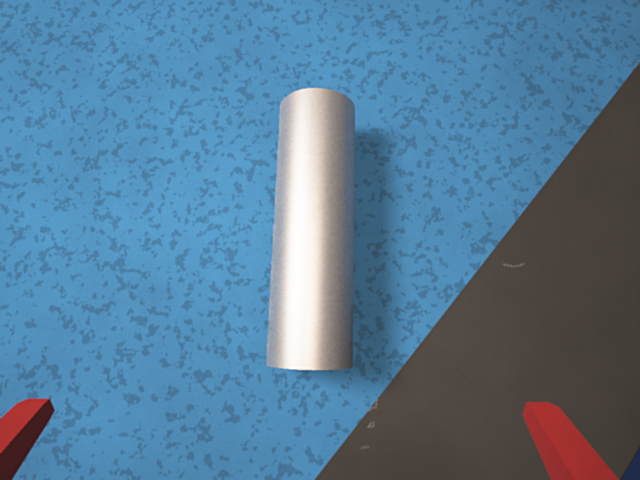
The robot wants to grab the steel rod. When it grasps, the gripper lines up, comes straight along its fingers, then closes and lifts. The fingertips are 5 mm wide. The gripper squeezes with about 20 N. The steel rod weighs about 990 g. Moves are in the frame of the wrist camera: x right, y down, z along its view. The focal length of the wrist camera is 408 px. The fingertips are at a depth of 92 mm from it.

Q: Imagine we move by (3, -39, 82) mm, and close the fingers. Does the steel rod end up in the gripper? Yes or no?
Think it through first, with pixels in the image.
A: Open fingertips: (183, 236) and (433, 236)
Their height above the table: 30 mm
Way in: clear.
The fingers overlap it by 11 mm from their tips.
They meet a corner or a slope.
That's too steep for friction to hold.
Answer: No

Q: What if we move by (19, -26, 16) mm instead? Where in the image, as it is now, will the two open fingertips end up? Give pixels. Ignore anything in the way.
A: (163, 283) and (568, 283)

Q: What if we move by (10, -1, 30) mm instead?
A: (151, 362) and (507, 364)

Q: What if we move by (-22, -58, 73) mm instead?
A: (115, 189) and (378, 188)

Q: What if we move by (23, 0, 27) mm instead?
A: (190, 367) and (558, 369)
